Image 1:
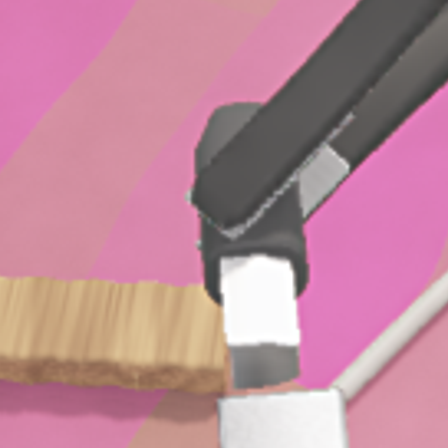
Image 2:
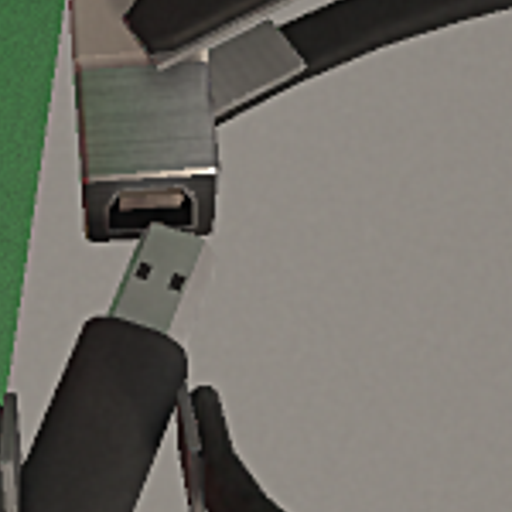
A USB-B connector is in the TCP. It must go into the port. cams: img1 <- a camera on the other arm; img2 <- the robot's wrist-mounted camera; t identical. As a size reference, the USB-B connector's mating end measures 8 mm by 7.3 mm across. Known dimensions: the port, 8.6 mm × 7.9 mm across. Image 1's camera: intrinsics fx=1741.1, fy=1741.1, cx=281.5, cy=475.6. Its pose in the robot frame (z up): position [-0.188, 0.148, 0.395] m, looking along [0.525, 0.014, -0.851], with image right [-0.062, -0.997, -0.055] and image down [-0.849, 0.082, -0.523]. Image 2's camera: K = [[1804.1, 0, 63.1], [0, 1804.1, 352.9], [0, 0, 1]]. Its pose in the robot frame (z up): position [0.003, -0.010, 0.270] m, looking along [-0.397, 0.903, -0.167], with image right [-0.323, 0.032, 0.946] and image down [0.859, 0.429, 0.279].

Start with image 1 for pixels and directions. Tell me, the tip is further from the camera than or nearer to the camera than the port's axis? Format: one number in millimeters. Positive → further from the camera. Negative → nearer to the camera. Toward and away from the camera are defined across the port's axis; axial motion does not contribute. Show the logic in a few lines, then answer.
Image 1: tip at [265, 365], port at [280, 405]
Image 2: tip at [179, 245], port at [151, 209]
Let g be the gap along the axis, d the offset away from image 1's camera, and s the offset to the right in image 1
s ≈ -1.3 mm
In image 1 it looks 4.3 mm out along the axis: 0.98 g - 0.21 d = 4.3
In image 2 it looks 2.6 mm across the axis (right is positive): -1.0 d + 0.04 s = 2.6
Solving: g = 3.8 mm, d = -2.7 mm
=> -2.7

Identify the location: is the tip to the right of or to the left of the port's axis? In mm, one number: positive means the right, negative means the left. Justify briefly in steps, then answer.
Tip at [265, 365], port at [280, 405]
Gap along the axis ≈ 3.8 mm
Pushed straight in, it lands at [268, 401]
Its miss has a component of 12.3 px to the left
Scale that way ≈ 9.56 px/mm
Offset = 12.3 / 9.56 = 1.3 mm
=> -1.3

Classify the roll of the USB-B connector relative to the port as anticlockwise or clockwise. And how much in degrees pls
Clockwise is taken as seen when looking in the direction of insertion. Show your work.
Across its tip, its midline runs from [230, 369] to [300, 362]
Matched to the port, that would run from [230, 369] to [300, 362]
So it's rolled about 0°
=> 0°

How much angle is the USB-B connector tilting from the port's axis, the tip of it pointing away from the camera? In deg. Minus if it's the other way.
-25
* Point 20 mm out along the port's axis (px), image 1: [266, 223]
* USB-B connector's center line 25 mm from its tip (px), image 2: [90, 461]
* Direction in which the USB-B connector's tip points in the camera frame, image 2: [0.37, -0.85, 0.37]
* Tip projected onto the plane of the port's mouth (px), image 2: [176, 213]

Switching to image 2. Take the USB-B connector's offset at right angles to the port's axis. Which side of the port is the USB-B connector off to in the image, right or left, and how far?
Right, 2.6 mm

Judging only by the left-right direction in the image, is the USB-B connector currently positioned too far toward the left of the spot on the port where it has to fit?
No
